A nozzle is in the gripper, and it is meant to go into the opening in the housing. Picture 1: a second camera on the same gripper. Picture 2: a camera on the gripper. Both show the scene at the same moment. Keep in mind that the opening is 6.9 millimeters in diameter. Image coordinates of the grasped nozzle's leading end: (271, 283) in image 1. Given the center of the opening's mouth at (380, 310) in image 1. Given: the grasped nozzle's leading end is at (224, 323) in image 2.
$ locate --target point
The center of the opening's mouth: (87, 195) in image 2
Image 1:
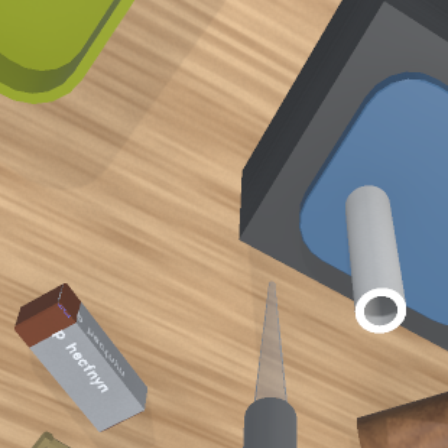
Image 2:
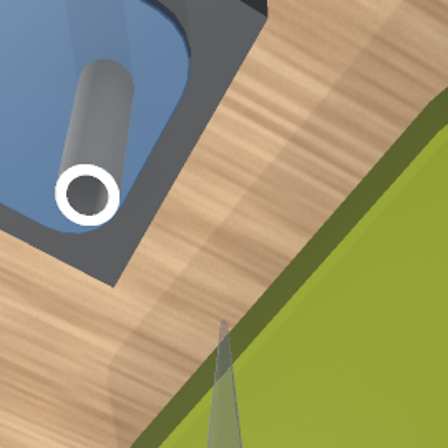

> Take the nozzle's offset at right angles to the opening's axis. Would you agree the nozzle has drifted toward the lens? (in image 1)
Yes
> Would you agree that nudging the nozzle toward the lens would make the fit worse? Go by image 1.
Yes
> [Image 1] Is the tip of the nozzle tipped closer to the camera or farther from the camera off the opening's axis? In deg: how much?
0°
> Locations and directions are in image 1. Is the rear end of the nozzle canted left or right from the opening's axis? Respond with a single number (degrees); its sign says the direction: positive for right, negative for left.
0
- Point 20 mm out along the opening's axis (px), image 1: (387, 364)
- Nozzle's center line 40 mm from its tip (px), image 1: (270, 407)
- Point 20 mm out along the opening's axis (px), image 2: (77, 252)
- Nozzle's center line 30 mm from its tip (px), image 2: (224, 427)
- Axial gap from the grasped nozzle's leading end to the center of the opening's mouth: 15.3 mm
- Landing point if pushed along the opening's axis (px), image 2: (224, 278)
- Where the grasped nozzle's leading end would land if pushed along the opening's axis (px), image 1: (272, 244)
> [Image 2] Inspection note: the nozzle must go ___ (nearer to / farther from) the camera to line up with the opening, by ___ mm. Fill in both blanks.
Nearer to, 12.1 mm
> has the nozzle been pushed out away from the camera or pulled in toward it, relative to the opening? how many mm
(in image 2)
pushed out away from the camera, 12.1 mm
